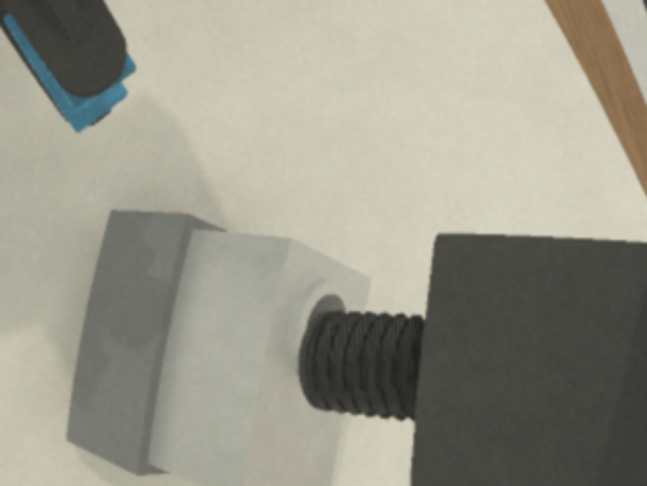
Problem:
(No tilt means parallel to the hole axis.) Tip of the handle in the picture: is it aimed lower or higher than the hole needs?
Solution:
lower
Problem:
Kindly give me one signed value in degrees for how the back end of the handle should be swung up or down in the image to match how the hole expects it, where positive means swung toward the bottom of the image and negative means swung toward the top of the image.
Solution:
+6°
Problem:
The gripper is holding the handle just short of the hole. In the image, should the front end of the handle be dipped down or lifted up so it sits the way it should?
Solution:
up
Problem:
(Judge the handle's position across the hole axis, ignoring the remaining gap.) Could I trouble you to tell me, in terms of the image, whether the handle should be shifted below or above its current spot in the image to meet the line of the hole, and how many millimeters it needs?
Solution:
Above, 5.1 mm
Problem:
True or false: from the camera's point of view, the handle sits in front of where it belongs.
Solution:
True
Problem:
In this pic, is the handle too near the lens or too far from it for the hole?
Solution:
Too near
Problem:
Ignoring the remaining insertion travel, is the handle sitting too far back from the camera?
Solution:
No.
